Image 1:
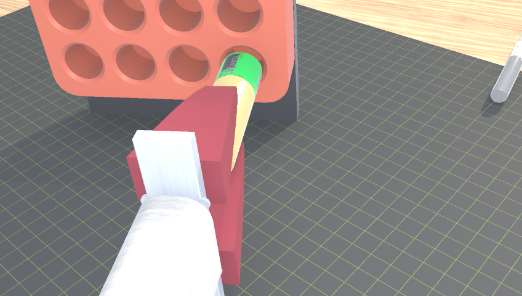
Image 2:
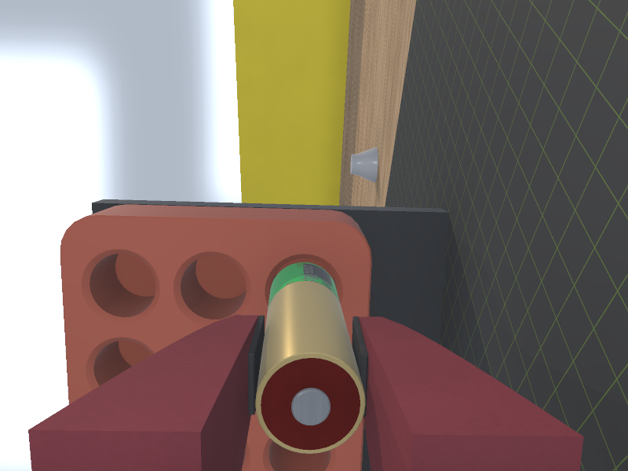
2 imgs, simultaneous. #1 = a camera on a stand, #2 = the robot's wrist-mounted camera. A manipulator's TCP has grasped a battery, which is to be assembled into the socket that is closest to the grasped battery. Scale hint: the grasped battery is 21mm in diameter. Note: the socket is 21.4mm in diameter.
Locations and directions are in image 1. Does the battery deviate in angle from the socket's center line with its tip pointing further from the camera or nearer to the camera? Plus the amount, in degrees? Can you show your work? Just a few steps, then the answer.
If it were straight, the battery would be seen about 32° from end-on
It's seen about 35° from end-on
Its rear end leans 35 - 32 = 3° further from the camera, so its tip points nearer to the camera
Answer: 3° nearer

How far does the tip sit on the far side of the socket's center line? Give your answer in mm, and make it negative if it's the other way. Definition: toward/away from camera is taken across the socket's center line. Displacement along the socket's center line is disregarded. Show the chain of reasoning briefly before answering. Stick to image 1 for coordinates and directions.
Image 1: tip at (242, 69), socket at (242, 67)
Image 2: tip at (303, 294), socket at (303, 292)
Let g be the gap along the axis, d the offset away from image 1's camera, and s the offset to the right in image 1
s ≈ 0.0 mm
In image 1 it looks 1.2 mm out along the axis: 0.53 g + 0.85 d = 1.2
In image 2 it looks -0.1 mm across the axis (right is positive): 0.93 d + 0.36 s = -0.1
Solving: g = 2.4 mm, d = -0.1 mm
Answer: -0.1
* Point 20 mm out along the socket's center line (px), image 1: (235, 88)
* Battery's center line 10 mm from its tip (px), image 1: (238, 80)
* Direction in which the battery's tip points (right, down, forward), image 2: [-0.04, -0.19, 0.98]
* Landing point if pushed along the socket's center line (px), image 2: (303, 291)
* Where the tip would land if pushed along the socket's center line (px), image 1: (243, 67)

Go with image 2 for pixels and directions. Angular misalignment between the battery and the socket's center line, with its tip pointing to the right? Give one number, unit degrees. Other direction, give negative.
-2

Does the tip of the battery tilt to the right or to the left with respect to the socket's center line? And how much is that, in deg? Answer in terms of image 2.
2° left
